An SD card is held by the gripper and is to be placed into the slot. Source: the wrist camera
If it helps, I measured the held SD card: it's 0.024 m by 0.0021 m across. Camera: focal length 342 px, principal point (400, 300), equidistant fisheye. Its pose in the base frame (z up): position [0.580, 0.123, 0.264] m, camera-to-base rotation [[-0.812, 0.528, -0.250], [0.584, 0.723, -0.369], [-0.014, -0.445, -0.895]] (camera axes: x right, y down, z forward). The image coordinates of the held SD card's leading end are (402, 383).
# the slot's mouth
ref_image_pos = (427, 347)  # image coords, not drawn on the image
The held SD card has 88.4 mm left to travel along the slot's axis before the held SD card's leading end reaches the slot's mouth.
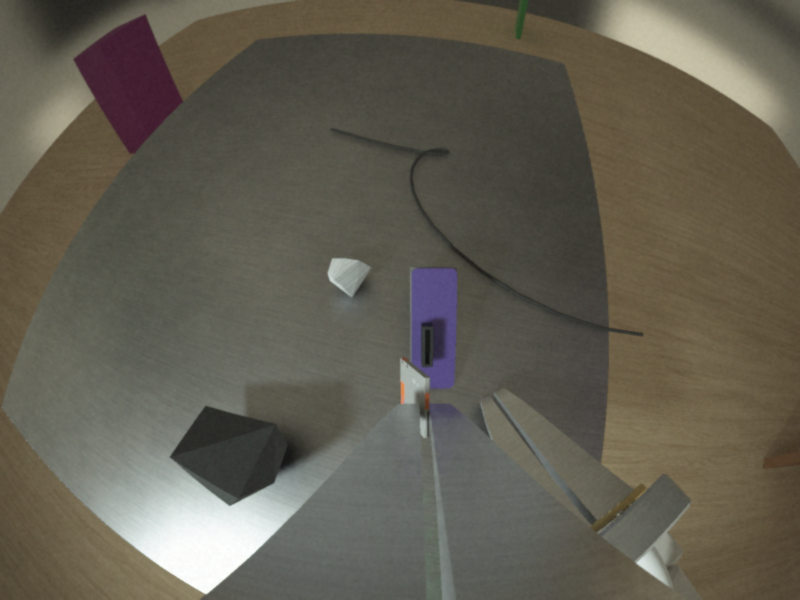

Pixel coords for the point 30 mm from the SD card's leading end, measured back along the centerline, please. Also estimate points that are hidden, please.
(425, 406)

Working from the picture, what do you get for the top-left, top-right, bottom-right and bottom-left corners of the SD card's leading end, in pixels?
(400, 357), (404, 357), (405, 407), (401, 408)

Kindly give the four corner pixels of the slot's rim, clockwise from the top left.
(425, 329), (430, 329), (430, 364), (424, 364)

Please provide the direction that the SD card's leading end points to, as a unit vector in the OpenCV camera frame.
[-0.27, -0.06, 0.96]

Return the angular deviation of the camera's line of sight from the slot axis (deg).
17 degrees

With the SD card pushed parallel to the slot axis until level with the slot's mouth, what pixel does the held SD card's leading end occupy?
(403, 335)

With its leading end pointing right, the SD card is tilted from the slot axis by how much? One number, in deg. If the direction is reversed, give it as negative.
-17

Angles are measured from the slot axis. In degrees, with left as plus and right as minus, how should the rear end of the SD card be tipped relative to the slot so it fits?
+17°

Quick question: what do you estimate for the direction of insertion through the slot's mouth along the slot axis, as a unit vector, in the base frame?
[-0.33, -0.46, -0.82]

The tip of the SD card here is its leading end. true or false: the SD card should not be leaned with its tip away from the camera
true

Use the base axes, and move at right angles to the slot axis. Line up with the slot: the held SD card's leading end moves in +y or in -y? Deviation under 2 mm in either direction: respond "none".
+y

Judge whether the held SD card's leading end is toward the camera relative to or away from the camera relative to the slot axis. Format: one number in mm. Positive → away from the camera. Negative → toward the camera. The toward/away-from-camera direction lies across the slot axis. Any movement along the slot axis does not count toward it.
-11

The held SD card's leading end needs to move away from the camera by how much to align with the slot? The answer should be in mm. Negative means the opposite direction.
11

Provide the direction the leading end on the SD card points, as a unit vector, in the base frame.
[-0.06, -0.56, -0.83]

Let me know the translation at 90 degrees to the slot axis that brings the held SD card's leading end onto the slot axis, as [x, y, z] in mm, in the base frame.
[-9.5, 15.8, -5.0]
